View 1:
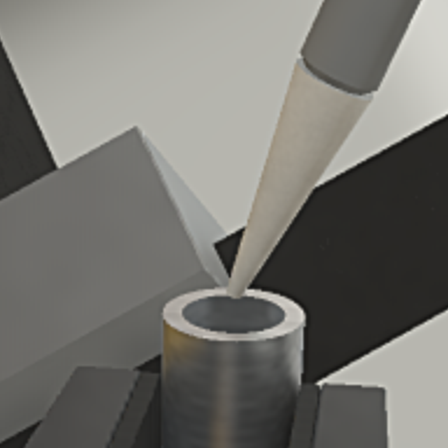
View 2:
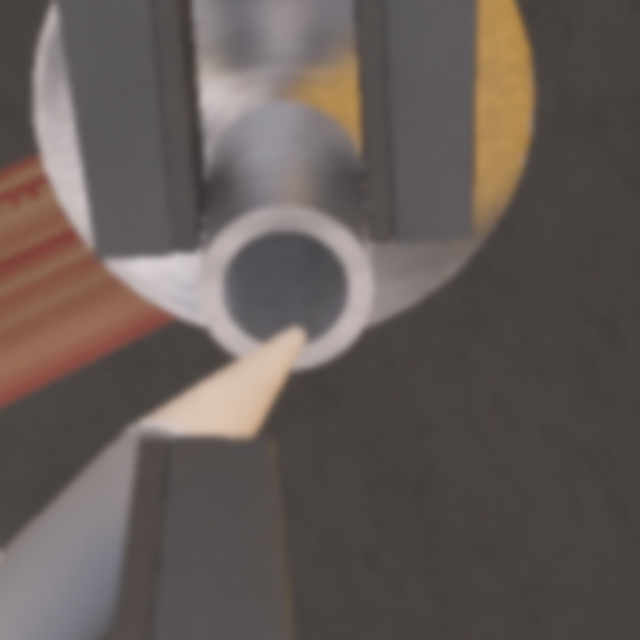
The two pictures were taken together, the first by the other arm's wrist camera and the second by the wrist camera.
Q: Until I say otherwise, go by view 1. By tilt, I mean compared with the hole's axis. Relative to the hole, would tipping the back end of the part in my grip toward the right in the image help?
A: No
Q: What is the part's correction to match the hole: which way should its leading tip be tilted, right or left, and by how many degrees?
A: Right, 21 degrees
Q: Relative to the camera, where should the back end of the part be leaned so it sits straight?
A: Away from the camera
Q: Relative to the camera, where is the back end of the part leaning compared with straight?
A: Toward the camera
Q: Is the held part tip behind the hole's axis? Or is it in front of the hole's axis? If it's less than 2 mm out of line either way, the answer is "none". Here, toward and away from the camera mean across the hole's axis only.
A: Behind
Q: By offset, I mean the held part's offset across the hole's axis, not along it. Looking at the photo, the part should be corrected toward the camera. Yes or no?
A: Yes
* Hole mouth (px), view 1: (234, 313)
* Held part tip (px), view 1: (233, 294)
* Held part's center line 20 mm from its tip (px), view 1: (310, 132)
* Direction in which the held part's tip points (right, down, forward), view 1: [-0.45, 0.82, 0.35]
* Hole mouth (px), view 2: (285, 289)
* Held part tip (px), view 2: (296, 336)
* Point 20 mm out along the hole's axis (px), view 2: (285, 396)
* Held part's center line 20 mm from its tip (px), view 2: (199, 438)
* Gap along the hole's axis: 0 mm
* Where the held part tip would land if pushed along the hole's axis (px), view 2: (296, 334)
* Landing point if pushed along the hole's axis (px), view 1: (233, 298)
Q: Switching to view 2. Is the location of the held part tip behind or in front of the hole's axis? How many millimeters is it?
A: 4 mm behind
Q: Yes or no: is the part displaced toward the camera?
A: No
